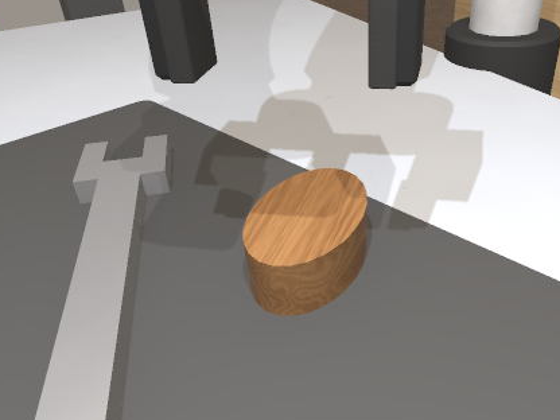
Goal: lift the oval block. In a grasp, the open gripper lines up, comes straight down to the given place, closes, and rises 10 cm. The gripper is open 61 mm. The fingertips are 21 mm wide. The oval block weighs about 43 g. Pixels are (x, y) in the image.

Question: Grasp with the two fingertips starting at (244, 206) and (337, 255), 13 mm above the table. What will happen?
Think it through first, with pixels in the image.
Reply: Way in: a finger hits the oval block at (318, 249).
Answer: A finger hits the oval block on the way in.
